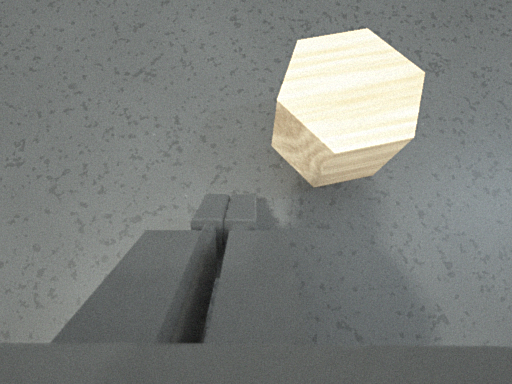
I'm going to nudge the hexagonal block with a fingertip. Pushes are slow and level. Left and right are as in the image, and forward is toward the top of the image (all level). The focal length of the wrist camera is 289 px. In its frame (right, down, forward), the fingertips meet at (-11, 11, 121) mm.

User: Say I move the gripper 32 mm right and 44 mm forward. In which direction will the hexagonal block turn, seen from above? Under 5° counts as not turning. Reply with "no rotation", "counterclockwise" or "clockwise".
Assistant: clockwise

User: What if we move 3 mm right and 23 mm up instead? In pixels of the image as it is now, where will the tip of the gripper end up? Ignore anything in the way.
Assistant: (234, 205)

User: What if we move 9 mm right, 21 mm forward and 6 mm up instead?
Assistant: (252, 167)
